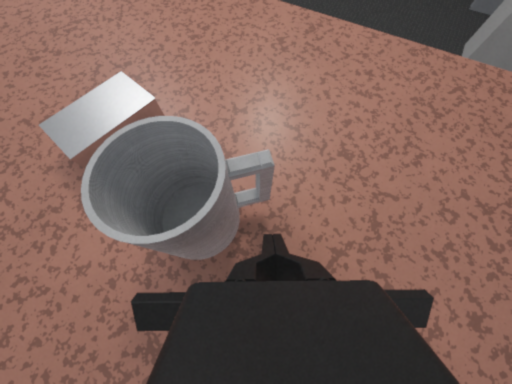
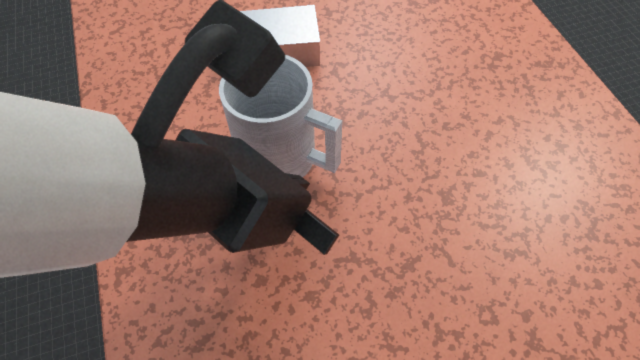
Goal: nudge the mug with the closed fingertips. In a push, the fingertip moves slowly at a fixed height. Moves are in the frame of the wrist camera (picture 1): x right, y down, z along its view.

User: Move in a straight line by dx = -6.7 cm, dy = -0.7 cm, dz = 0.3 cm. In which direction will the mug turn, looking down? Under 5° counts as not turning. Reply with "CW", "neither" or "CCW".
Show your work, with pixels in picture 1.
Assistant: The push goes from (272, 248) to (173, 237).
In picture 1, it goes mostly left.
The center of mass is at (195, 202).
The push's line passes below the center of mass.
Pushing left, below the center of mass, turns it clockwise.
Answer: CW

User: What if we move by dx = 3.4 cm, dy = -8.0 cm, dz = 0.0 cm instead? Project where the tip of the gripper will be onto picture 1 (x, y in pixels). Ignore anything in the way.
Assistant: (323, 128)

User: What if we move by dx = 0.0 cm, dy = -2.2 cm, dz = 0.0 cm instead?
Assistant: (272, 215)

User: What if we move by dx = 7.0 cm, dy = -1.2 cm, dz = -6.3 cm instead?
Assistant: (475, 261)

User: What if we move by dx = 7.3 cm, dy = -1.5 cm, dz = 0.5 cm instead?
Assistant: (377, 224)
